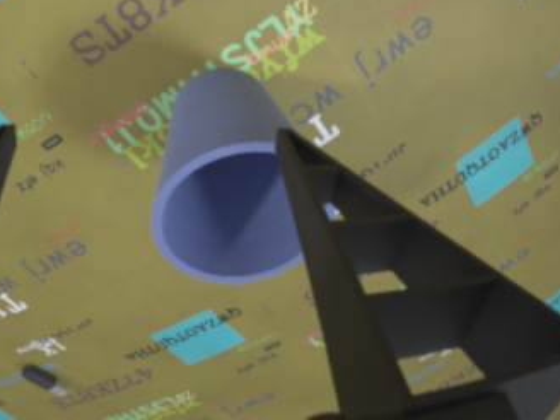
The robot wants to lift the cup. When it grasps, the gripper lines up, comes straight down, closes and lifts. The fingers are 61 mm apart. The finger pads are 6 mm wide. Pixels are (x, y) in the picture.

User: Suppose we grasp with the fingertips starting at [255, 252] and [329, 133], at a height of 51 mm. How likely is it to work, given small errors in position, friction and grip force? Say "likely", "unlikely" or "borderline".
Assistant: borderline
